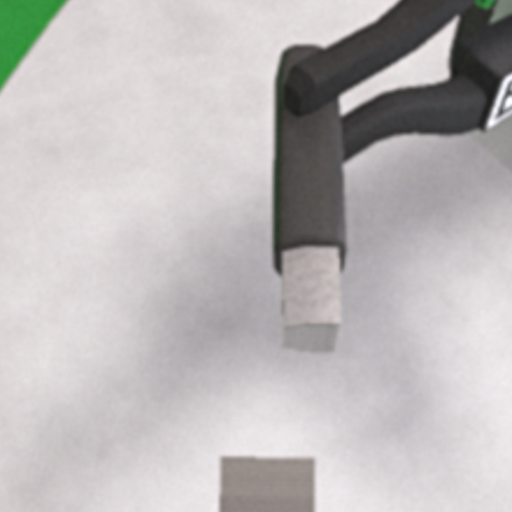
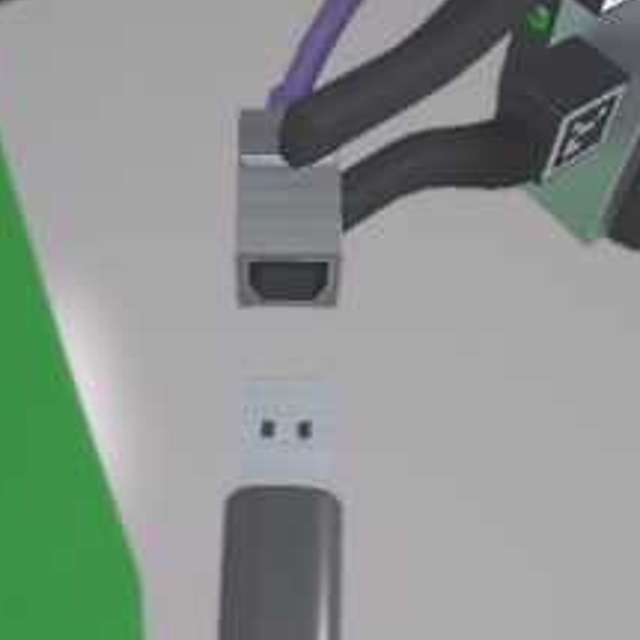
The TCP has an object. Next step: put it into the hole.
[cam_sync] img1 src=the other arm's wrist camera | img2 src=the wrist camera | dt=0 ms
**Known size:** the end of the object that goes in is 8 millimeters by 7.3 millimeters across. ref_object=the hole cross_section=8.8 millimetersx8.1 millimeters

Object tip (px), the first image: [310, 339]
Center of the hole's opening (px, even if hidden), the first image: [267, 470]
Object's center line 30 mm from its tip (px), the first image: [307, 161]
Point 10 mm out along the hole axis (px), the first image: [268, 394]
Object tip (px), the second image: [287, 395]
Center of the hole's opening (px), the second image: [288, 281]
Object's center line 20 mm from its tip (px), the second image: [281, 583]
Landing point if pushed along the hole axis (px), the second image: [287, 253]
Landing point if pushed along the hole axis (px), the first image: [311, 471]
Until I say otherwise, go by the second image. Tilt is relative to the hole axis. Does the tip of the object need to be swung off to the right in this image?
No.
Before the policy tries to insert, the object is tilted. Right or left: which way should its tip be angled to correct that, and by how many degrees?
Left, 2 degrees
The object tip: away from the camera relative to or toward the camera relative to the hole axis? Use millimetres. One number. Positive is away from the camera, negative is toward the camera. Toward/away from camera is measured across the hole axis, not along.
-5.5
